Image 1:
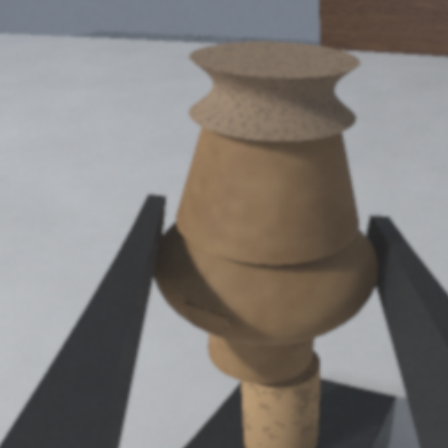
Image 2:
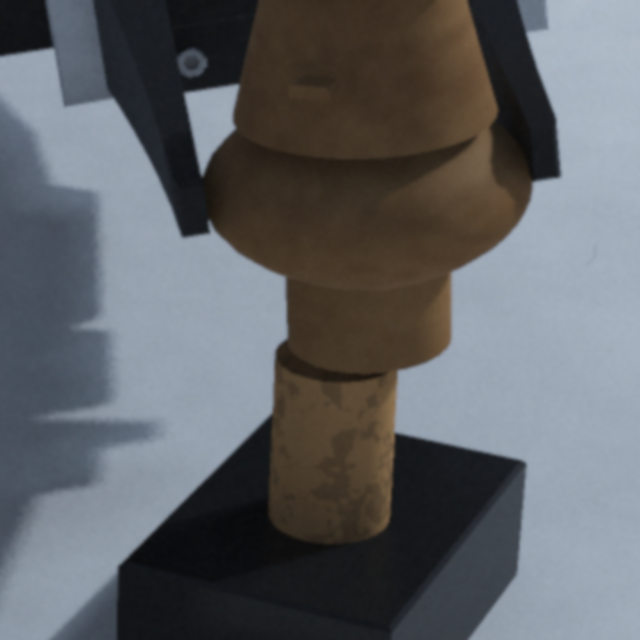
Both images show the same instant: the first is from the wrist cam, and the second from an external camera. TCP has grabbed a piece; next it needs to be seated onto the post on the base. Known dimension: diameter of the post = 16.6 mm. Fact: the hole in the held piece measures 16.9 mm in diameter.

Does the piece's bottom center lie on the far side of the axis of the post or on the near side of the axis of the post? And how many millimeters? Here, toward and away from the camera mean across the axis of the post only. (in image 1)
1.0 mm to the far side
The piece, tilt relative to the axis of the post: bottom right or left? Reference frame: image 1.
left
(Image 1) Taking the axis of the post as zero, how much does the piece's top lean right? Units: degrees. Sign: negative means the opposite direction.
4.0
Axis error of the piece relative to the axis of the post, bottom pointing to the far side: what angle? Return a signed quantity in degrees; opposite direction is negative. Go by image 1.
1.1
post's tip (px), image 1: (280, 362)
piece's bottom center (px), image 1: (260, 350)
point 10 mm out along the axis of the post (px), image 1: (280, 325)
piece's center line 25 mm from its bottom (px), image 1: (266, 248)
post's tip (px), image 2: (336, 355)
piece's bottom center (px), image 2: (369, 340)
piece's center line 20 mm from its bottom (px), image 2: (366, 198)
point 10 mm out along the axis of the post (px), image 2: (340, 286)
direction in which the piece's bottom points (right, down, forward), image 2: [0.05, 0.88, 0.46]
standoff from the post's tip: 2.8 mm
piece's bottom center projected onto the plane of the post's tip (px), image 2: (368, 359)
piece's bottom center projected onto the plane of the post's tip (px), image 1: (260, 360)
